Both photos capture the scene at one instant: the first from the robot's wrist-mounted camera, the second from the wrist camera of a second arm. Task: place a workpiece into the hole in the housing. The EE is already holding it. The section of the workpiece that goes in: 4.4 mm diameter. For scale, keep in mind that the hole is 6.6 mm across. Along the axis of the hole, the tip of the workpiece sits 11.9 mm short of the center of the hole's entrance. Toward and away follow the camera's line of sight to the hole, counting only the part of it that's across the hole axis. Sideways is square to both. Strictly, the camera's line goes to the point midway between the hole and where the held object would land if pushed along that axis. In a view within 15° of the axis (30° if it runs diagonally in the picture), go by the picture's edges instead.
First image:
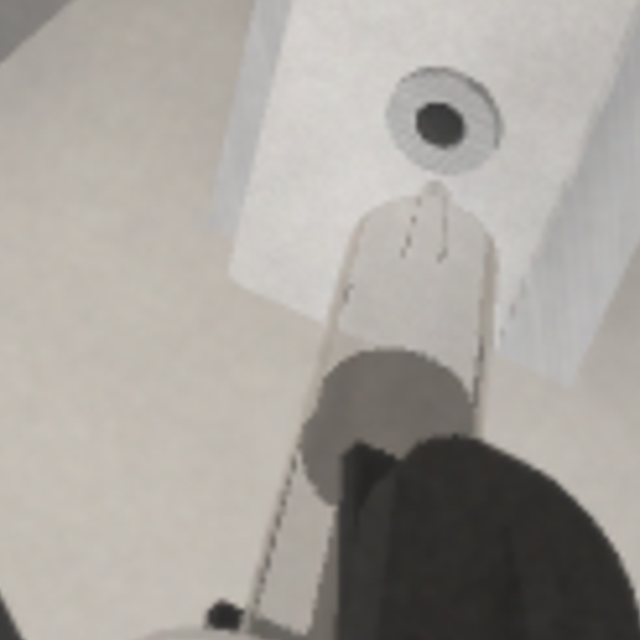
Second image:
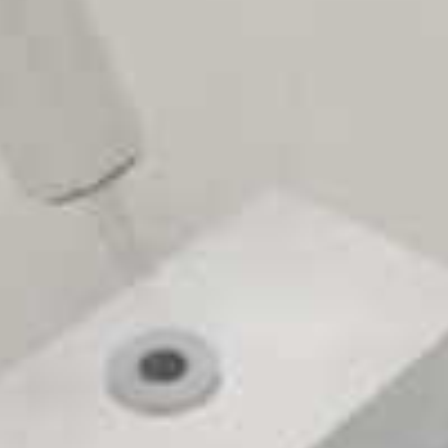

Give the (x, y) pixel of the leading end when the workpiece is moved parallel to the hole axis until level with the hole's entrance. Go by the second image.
(147, 349)
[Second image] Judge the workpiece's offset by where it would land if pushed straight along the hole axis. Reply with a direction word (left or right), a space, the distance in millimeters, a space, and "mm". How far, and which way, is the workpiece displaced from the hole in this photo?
left 1.8 mm
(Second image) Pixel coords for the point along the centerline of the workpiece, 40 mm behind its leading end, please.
(9, 15)
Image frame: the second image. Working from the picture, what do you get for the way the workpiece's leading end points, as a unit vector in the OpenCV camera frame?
[0.31, 0.70, 0.64]
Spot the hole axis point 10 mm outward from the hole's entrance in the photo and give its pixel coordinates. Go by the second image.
(158, 303)
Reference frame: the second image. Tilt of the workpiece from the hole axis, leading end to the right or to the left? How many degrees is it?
right, 18°
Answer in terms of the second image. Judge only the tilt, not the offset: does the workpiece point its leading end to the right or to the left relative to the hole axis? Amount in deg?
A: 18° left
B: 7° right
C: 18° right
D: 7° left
C
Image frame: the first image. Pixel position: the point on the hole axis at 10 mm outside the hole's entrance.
(412, 166)
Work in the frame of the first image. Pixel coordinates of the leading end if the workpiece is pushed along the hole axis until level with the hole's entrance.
(466, 145)
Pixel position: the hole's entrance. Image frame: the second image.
(162, 366)
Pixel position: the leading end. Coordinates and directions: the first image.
(434, 194)
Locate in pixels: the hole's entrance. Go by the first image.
(440, 125)
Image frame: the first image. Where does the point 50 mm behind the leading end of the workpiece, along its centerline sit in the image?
(393, 415)
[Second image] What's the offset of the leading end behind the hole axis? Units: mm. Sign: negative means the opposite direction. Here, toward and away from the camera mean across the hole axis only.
+3.5
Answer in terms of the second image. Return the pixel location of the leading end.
(141, 275)
